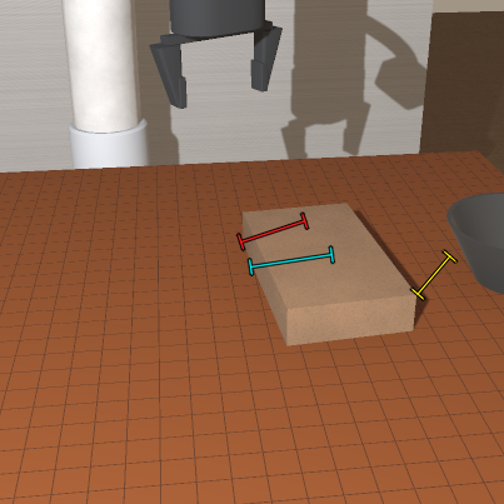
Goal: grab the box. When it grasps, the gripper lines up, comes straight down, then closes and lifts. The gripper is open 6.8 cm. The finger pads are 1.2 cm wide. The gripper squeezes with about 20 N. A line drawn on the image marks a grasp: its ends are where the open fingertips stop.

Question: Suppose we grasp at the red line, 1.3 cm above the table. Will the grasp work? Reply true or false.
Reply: false
